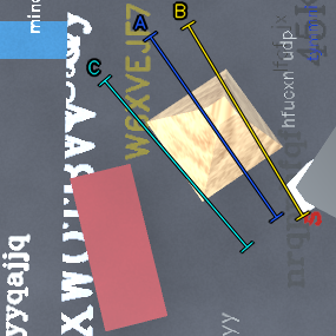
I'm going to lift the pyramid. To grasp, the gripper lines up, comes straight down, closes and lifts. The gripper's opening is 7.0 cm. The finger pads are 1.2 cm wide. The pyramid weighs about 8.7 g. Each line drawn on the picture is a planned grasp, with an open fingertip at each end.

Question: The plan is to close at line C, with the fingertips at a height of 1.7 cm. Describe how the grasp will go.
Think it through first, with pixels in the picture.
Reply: Open fingertips: (104, 80) and (247, 247)
Way in: clear.
Between the pads: nothing. They close 0.3 cm to the side of it.
Answer: The fingers miss it, and close on air.
